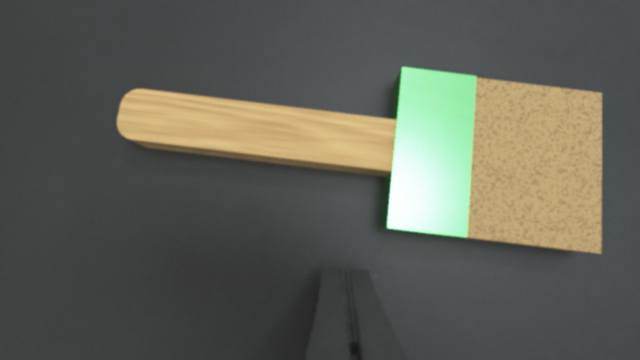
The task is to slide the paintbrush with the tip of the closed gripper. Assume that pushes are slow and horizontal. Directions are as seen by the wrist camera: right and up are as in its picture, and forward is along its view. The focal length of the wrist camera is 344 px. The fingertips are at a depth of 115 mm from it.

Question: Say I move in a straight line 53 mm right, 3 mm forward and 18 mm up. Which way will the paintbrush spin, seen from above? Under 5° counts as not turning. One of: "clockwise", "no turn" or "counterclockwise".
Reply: counterclockwise

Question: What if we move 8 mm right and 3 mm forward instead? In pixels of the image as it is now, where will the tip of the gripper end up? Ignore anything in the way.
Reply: [368, 272]
